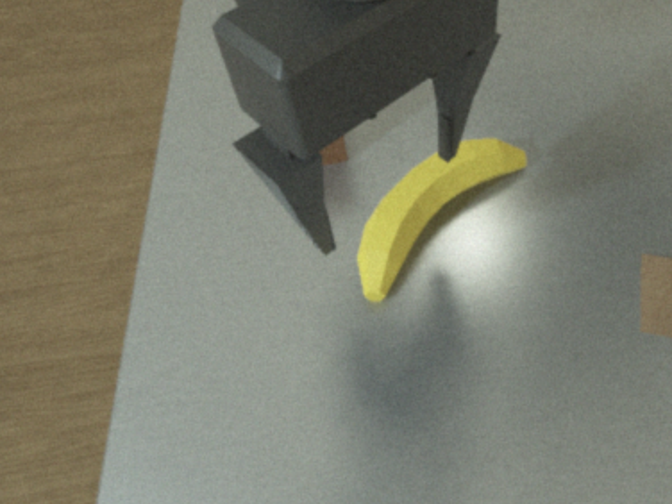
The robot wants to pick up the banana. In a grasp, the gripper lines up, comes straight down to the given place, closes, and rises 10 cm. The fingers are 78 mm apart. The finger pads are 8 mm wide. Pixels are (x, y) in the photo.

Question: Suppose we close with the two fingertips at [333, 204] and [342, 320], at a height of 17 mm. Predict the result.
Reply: The fingers miss it, and close on air.
